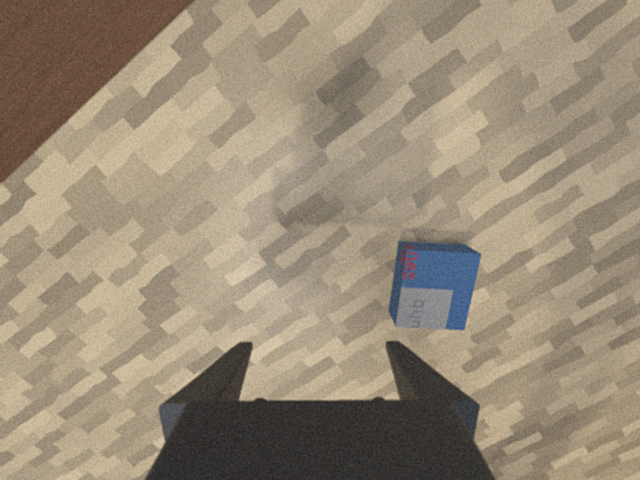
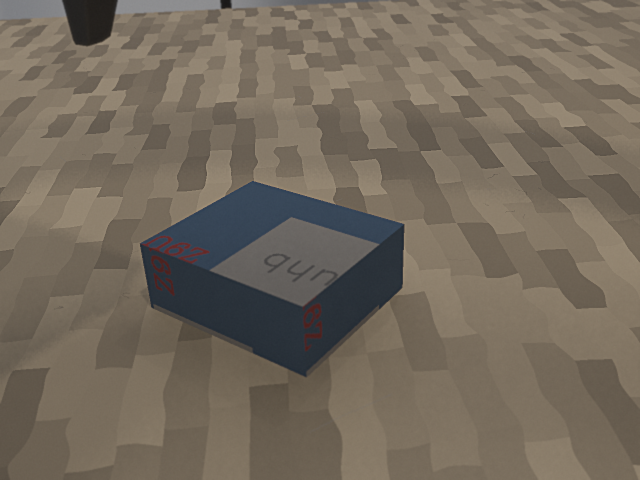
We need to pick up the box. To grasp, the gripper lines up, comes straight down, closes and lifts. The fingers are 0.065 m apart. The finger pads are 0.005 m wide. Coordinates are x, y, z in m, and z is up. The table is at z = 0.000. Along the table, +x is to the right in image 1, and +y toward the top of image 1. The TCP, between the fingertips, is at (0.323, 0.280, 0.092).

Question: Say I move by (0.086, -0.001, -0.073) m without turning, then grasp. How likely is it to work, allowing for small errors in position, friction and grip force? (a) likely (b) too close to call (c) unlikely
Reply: a

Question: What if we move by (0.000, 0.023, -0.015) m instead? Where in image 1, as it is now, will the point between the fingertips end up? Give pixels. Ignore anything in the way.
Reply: (319, 287)

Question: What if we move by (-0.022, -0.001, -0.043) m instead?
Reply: (284, 304)

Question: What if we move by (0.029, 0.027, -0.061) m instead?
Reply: (363, 253)

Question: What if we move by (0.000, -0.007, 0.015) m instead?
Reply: (319, 379)
